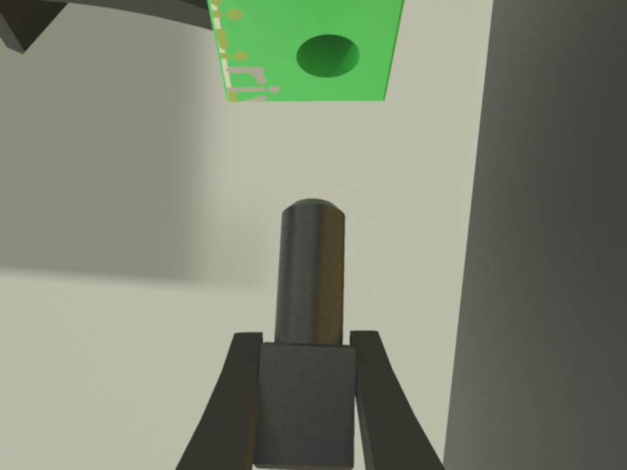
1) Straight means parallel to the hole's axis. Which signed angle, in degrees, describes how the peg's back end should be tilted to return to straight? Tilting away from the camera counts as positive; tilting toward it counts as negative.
-3°
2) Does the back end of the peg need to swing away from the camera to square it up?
No
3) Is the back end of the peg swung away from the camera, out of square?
Yes
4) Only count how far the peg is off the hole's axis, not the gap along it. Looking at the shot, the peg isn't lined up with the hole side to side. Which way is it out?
Left
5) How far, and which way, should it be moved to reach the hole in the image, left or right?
3 mm right
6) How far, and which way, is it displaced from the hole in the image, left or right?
3 mm left
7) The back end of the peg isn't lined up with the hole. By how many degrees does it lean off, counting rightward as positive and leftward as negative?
-3°
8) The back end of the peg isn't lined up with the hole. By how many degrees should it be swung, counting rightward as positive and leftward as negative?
+3°
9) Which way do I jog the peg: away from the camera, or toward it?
toward
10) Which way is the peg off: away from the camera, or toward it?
away
